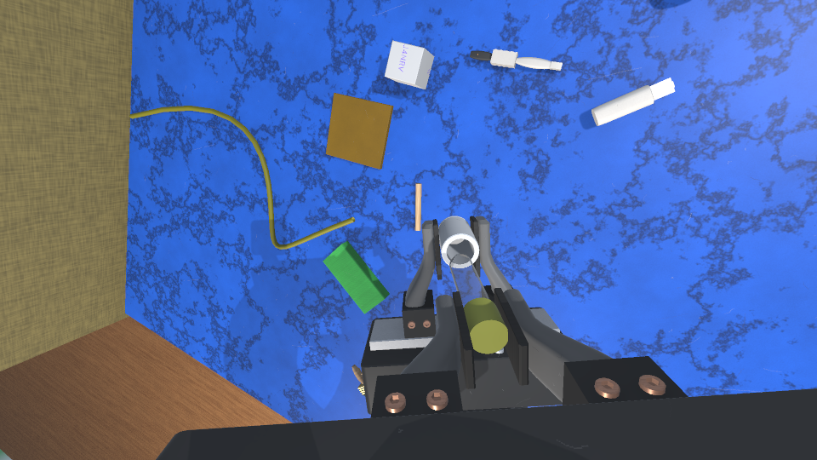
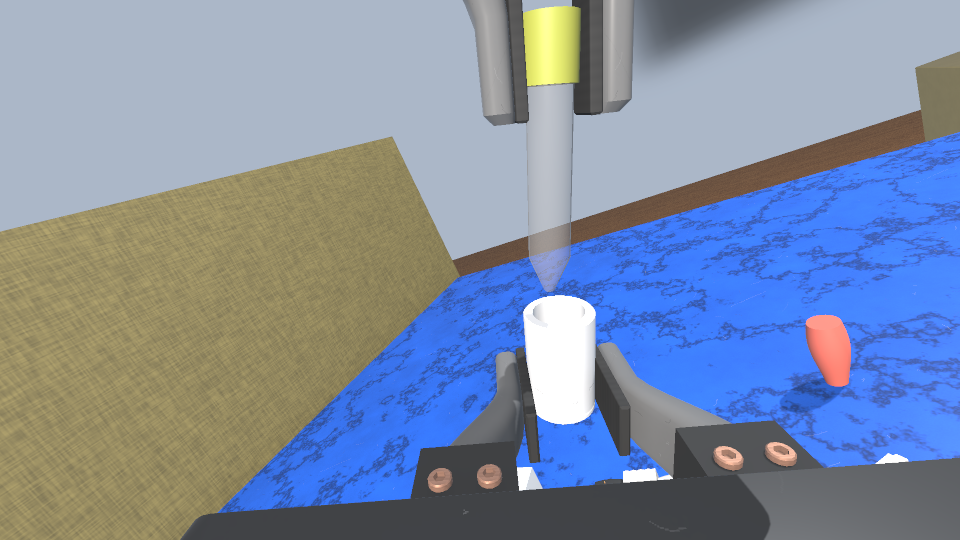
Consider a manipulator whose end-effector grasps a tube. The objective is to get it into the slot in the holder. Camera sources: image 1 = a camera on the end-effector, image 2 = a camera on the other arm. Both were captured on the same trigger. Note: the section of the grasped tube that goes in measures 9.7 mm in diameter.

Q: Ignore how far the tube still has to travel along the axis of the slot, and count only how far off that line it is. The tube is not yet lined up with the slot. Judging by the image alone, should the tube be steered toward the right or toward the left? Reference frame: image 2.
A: Toward the right
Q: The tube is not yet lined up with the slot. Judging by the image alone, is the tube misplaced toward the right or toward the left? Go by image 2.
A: Toward the left
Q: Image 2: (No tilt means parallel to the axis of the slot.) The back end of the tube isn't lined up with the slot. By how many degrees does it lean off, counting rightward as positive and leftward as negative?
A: +2°
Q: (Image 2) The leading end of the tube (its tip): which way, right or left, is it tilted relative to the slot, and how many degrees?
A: Left, 2°
